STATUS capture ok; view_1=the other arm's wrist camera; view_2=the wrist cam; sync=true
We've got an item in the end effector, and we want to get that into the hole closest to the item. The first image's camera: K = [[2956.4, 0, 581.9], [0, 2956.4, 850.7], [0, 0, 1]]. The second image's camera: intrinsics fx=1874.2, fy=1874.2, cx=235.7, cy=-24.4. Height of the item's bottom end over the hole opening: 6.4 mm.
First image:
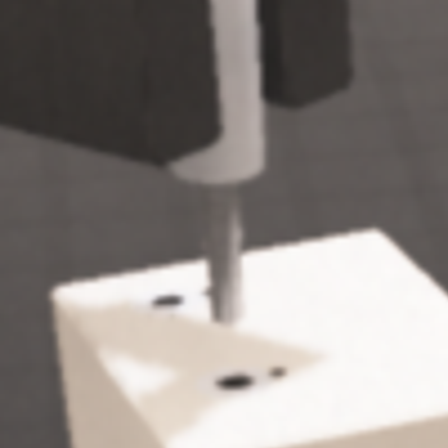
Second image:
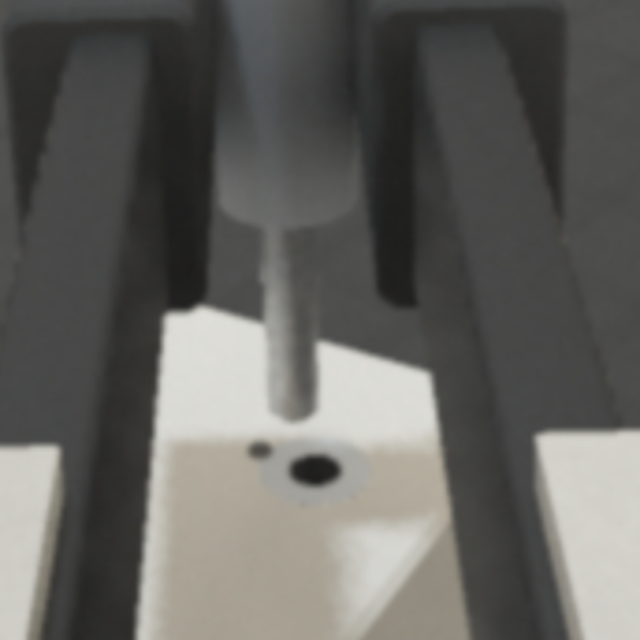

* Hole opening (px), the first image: x=235, y=382
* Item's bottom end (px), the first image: x=228, y=321
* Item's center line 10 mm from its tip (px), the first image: x=222, y=236
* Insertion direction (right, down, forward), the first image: [0.03, 0.84, 0.54]
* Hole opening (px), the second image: x=315, y=470
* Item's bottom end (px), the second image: x=293, y=413
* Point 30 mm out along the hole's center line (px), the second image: x=305, y=123
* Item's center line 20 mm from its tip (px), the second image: x=287, y=172
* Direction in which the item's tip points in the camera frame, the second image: [0.03, 0.95, 0.32]
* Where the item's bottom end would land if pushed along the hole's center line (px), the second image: x=296, y=483
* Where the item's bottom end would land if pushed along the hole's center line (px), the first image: x=234, y=375
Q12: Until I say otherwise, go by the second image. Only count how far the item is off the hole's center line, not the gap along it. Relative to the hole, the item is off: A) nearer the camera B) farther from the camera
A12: A
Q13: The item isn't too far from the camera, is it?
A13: No, it isn't.
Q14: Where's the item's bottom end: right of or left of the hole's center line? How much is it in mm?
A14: 2 mm left
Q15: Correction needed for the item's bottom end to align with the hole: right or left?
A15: Right
